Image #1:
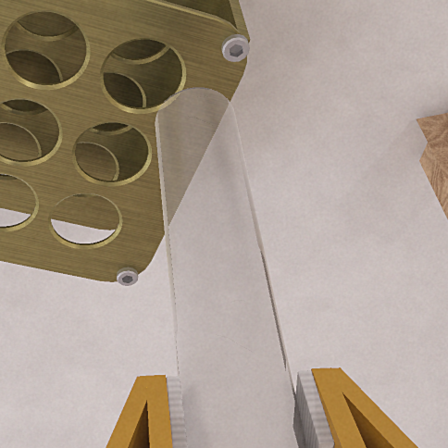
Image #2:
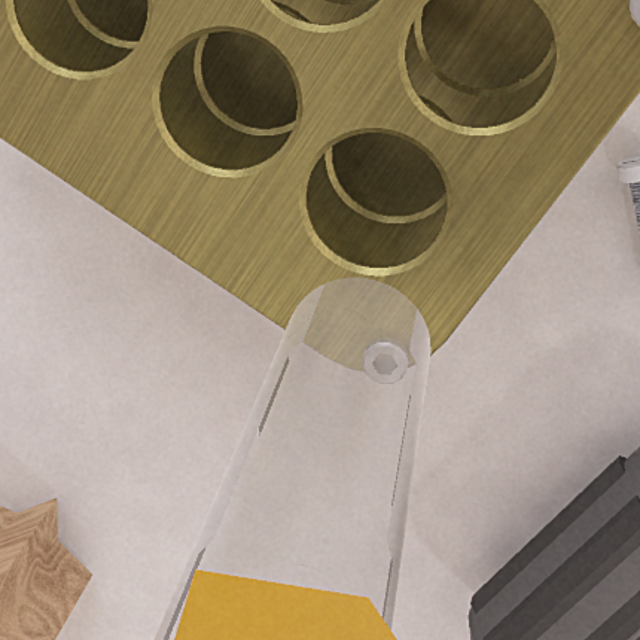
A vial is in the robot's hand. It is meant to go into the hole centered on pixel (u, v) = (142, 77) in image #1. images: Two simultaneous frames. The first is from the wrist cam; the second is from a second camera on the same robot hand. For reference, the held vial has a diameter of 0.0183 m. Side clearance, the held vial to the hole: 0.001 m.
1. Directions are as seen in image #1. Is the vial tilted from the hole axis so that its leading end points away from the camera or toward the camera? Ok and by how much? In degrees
away, 1 deg
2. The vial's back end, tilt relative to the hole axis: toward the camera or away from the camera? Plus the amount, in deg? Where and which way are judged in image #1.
toward, 1 deg
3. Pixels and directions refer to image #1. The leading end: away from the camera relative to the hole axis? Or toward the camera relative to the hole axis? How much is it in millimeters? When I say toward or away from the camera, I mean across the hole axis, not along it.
toward, 2.0 mm
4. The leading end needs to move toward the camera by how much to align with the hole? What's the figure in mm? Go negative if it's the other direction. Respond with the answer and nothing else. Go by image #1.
-2.0
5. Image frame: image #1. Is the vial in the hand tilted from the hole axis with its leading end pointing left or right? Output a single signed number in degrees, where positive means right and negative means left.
1
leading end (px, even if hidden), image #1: (194, 120)
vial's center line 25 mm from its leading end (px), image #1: (204, 186)
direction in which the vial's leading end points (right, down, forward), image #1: [0.00, -0.69, 0.72]
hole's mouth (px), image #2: (375, 203)
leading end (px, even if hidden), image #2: (358, 342)
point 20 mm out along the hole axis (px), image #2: (356, 248)
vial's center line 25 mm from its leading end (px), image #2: (334, 428)
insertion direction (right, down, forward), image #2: [0.22, -0.31, 0.93]
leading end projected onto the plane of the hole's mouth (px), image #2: (381, 275)
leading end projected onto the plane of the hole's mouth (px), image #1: (184, 62)
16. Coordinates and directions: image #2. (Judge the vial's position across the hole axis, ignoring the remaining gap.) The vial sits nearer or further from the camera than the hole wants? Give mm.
Further, 10.1 mm.
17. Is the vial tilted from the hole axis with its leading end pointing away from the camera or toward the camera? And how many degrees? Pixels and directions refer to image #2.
away, 1 deg
